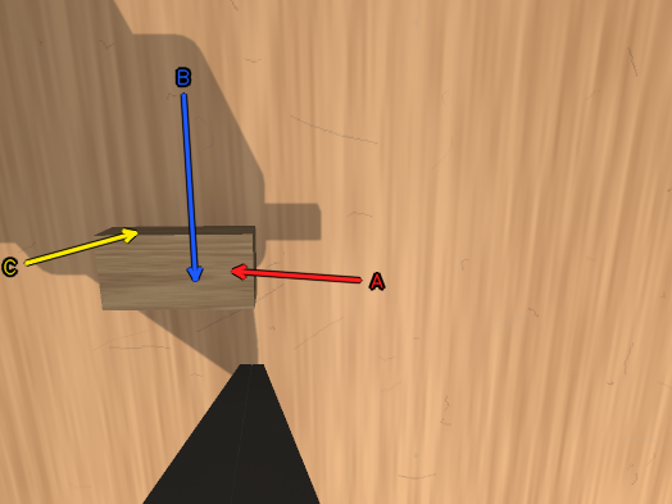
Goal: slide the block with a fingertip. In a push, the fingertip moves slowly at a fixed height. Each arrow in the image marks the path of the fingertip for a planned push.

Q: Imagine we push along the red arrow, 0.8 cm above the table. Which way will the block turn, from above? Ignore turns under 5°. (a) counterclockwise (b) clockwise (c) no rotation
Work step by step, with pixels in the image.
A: The push goes from [359, 280] to [233, 271].
In the image, it goes mostly left.
The center of mass is at [181, 266].
The push's line passes through the center of mass.
Pushing left, through the center of mass, slides it with almost no turn.
Answer: c
